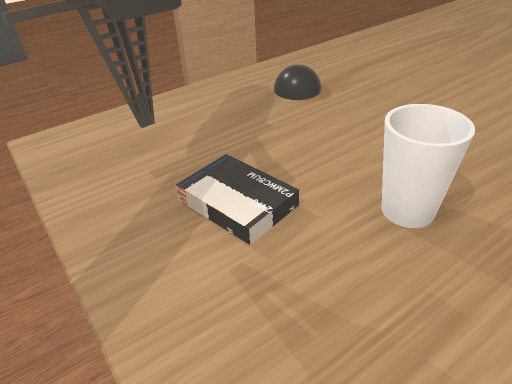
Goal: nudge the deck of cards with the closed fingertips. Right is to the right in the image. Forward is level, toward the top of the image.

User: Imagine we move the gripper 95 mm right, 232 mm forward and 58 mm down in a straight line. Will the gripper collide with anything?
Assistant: No
